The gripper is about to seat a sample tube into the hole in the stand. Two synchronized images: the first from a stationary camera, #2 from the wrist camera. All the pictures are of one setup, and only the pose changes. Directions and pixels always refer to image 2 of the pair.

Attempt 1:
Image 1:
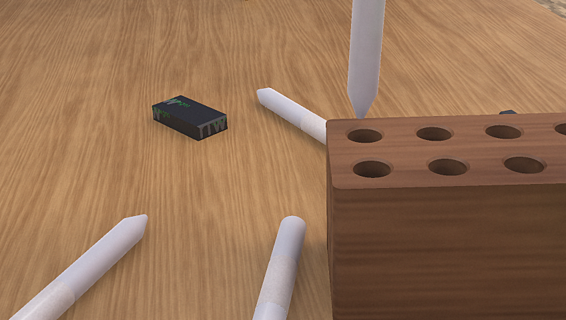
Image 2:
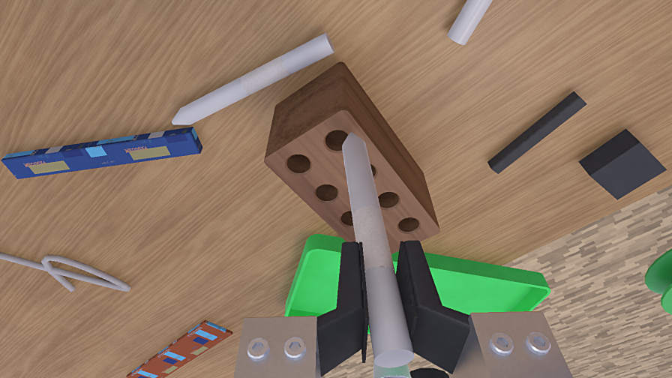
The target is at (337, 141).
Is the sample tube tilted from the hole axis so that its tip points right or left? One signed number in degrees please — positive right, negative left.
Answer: -3.6
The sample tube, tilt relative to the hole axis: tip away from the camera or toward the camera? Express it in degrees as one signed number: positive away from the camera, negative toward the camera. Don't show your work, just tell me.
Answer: -1.5
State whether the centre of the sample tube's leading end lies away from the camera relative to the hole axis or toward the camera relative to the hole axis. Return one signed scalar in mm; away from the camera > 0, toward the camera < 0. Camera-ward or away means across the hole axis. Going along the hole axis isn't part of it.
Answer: -5
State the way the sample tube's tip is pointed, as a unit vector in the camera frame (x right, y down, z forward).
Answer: [-0.08, -0.67, 0.74]

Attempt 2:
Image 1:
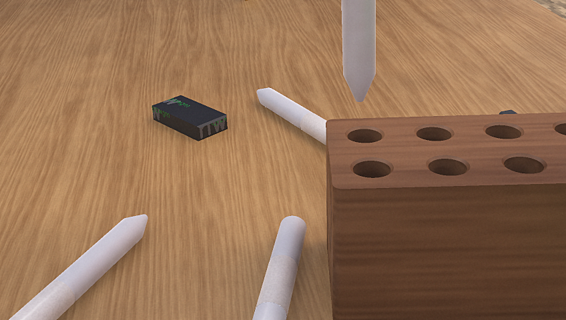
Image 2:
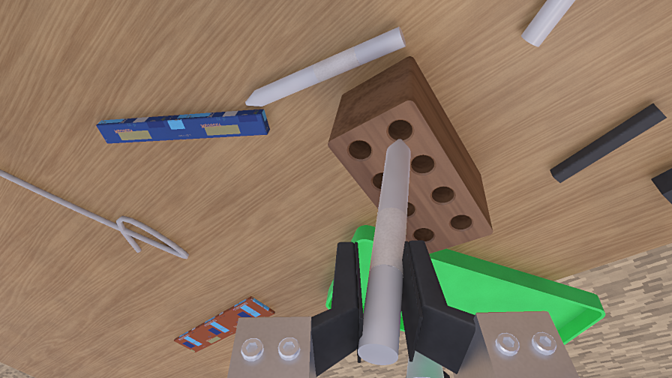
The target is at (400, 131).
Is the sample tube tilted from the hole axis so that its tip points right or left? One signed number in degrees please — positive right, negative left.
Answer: 1.8
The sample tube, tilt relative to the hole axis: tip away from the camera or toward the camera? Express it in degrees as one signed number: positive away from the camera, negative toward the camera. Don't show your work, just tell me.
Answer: 0.8
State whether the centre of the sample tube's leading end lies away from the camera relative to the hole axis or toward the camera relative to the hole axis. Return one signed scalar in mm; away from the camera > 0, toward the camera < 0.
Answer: -2
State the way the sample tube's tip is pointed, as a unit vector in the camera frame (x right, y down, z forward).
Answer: [0.18, -0.63, 0.76]

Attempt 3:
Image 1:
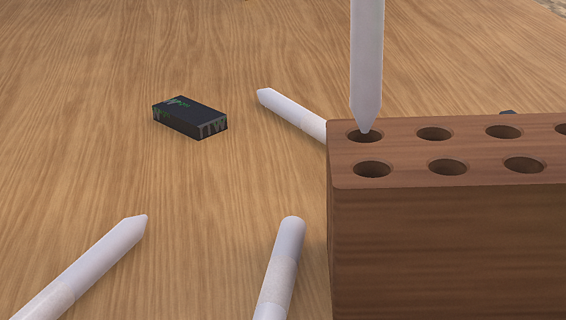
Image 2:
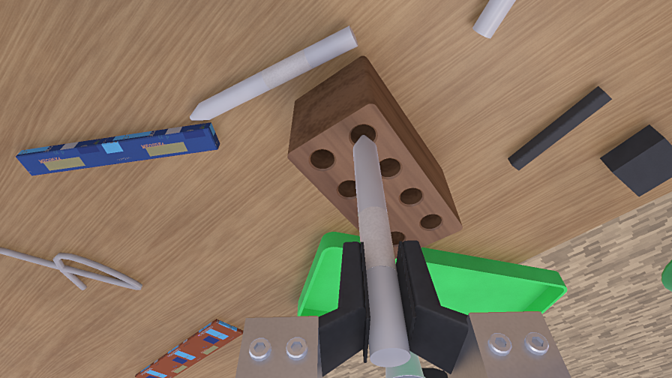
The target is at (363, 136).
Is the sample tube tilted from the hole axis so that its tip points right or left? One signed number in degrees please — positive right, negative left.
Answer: 0.0
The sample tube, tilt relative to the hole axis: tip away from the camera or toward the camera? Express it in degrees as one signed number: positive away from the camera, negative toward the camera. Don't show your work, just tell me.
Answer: 0.0
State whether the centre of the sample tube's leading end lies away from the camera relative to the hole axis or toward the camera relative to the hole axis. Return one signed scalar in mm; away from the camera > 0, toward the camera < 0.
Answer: 0
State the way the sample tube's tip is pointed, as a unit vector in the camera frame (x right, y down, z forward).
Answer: [-0.01, -0.65, 0.76]

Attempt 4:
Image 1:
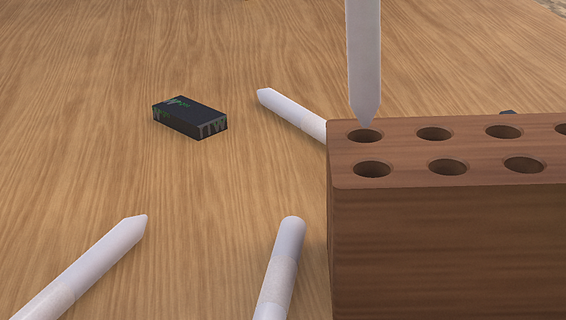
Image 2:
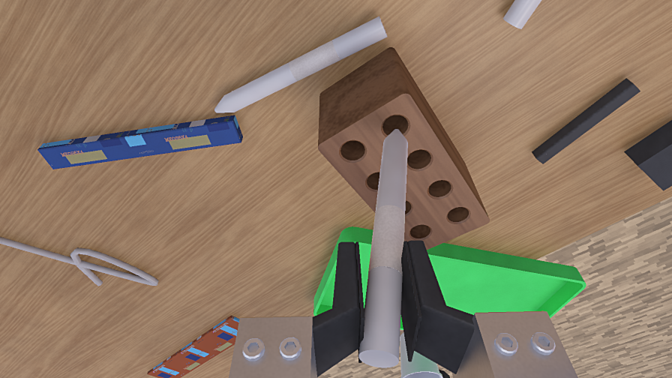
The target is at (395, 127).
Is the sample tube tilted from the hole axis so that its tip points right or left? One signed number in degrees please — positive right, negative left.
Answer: 10.3
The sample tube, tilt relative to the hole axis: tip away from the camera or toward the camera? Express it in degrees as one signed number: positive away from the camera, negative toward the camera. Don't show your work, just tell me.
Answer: 0.0
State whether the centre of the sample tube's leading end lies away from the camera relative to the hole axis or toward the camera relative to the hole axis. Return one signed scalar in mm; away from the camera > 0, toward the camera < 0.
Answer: 0
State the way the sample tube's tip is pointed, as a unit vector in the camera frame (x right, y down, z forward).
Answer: [0.16, -0.69, 0.71]

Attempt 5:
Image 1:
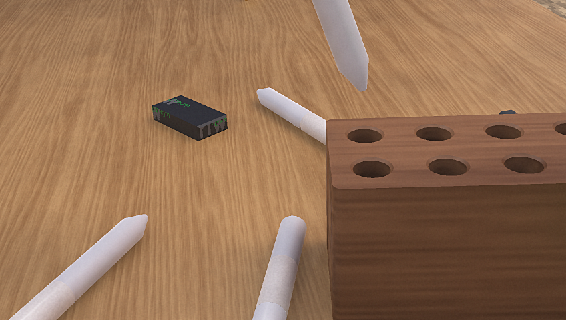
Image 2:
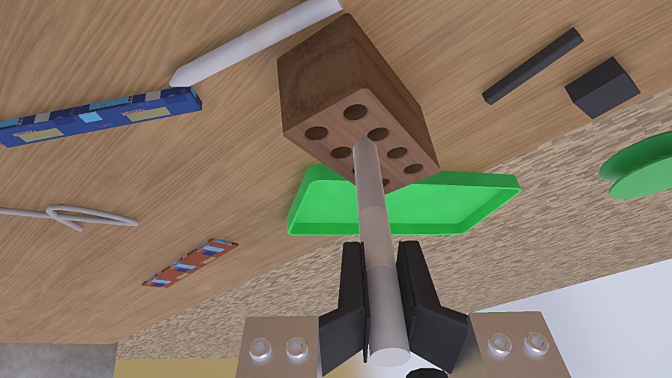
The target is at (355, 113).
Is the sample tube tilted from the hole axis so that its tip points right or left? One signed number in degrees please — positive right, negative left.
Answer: 2.9
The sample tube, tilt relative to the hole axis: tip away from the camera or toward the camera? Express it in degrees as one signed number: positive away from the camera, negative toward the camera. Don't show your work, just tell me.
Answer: 20.5
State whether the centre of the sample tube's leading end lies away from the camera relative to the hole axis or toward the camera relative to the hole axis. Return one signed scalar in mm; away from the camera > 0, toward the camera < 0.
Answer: -1
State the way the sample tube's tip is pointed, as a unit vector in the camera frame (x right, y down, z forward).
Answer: [-0.01, -0.65, 0.76]

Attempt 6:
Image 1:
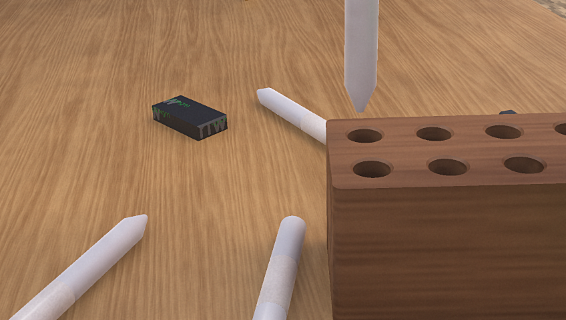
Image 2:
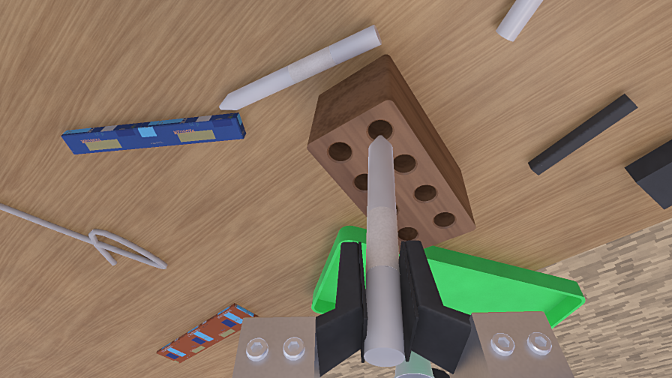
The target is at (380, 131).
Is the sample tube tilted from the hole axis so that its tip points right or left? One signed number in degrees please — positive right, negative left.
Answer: 0.0
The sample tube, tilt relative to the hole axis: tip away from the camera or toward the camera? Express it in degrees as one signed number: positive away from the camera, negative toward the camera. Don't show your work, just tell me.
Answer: 0.0
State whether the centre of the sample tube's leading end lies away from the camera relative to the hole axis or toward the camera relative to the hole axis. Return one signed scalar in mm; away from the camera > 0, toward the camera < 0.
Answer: -2
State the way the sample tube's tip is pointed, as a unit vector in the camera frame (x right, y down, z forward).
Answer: [0.08, -0.65, 0.75]
